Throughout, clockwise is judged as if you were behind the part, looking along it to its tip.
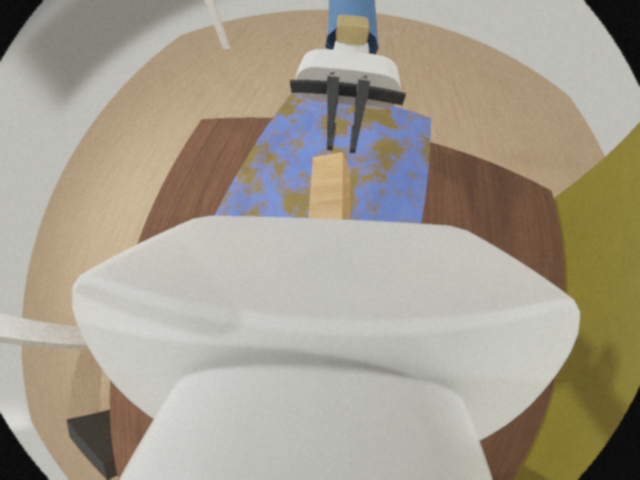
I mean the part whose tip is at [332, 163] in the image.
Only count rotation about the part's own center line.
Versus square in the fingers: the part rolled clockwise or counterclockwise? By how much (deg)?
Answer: 18 deg counterclockwise
